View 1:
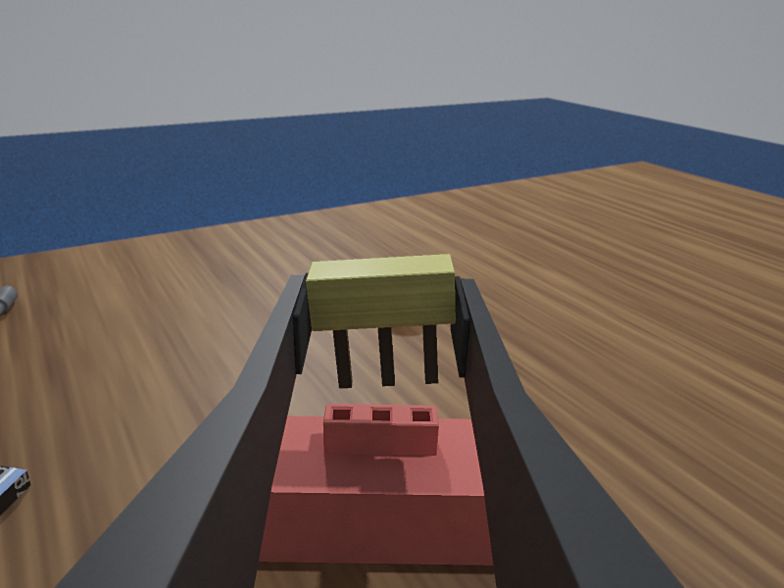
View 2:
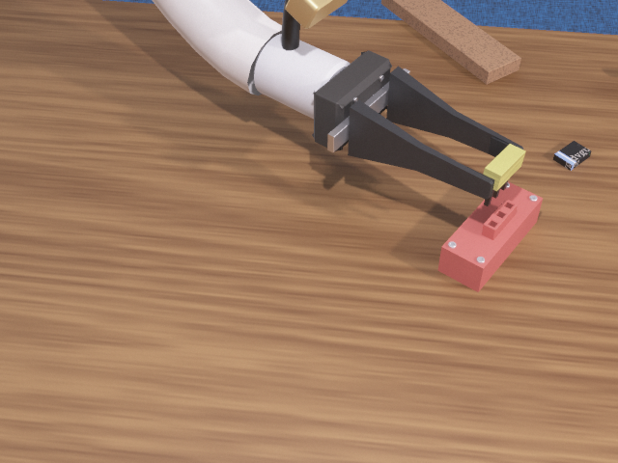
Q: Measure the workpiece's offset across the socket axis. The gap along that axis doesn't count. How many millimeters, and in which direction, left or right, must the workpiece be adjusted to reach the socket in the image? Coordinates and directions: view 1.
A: 1.9 mm, left

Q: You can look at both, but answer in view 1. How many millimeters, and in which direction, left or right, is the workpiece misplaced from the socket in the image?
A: 1.9 mm, right

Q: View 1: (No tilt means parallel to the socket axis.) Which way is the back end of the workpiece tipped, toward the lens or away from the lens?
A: Away from the lens

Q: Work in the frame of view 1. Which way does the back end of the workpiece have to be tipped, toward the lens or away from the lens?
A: Toward the lens

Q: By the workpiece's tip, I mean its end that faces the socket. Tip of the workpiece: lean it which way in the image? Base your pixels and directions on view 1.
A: Left

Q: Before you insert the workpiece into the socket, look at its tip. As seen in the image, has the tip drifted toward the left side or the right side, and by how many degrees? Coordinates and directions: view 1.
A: The right side, 4.9 degrees

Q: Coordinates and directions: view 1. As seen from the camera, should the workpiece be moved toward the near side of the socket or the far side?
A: far
